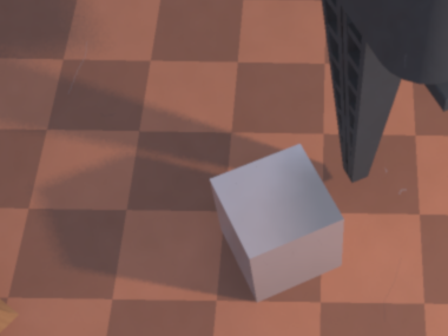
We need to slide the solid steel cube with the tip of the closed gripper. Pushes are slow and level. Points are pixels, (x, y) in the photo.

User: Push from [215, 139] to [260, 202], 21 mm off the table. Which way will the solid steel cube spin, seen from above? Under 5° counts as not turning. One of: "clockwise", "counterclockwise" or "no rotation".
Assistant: no rotation

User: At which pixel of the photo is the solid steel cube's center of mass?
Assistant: [278, 224]

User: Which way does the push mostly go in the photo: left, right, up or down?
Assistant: down
